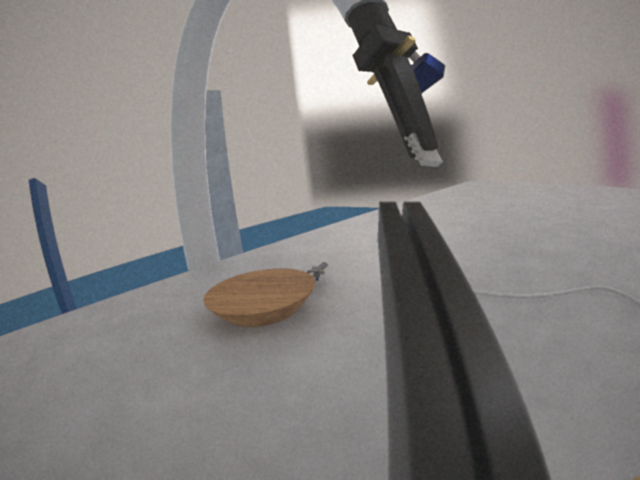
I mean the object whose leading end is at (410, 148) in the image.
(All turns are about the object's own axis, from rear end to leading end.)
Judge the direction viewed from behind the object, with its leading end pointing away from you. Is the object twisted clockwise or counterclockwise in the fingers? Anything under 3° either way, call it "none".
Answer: Clockwise
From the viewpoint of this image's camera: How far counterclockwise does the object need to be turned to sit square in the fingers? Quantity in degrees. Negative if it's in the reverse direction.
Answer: -14
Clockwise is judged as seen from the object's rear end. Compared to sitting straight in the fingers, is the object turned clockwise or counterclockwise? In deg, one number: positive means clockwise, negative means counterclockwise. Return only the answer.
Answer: +14
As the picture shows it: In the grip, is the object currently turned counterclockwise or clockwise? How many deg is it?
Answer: Counterclockwise, 14°
